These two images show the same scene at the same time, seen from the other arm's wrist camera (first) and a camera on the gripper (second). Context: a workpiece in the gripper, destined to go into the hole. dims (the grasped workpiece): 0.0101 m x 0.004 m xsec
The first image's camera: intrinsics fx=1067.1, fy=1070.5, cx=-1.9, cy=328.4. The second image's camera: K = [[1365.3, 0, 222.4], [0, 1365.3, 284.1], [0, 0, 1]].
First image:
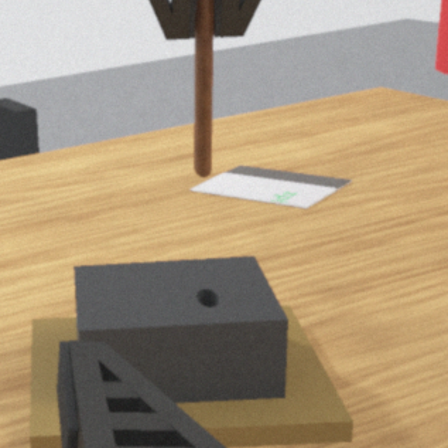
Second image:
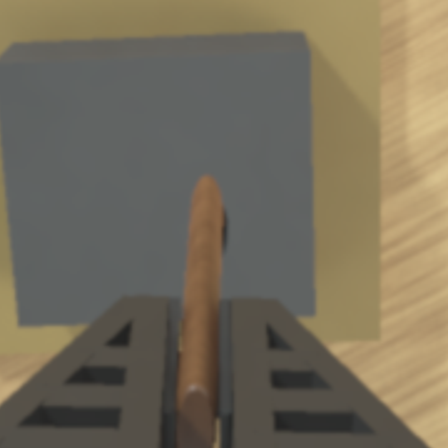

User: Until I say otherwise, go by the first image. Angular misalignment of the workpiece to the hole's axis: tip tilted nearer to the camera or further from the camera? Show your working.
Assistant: Tip at (202, 169)
30 mm back along its center line: (204, 39)
If it were straight, that would be at (203, 35)
The difference has a component of 2.9 px nearer to the camera
At about 0.76 px/mm, that's 2.9 / 0.76 = 3.8 mm
Its tail end leans asin(3.8 / 30) = 7° that way, so its tip points further from the camera
Final answer: Further

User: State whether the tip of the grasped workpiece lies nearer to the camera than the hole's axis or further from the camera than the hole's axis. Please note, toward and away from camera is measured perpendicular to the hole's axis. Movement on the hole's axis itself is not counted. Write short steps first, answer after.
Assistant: The first image: tip at (202, 169), hole at (207, 298)
The second image: tip at (206, 211), hole at (211, 229)
Let g be the gap along the axis, d the offset away from the first image's camera, and s the offset to the right in the first image
s ≈ -1.3 mm
In the first image it looks 29.4 mm out along the axis: 0.92 g + 0.38 d = 29.4
In the second image it looks -2.2 mm out along the axis: 0.29 g - 0.96 d + 0.05 s = -2.2
Solving: g = 27.6 mm, d = 10.6 mm
Final answer: Further
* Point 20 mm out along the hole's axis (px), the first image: (208, 214)
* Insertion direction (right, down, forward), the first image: [0.07, 0.91, 0.40]
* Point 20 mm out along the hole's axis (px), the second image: (209, 271)
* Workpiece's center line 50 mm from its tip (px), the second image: (195, 421)
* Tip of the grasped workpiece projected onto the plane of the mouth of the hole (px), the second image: (209, 159)
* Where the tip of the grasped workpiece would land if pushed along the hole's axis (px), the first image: (202, 281)
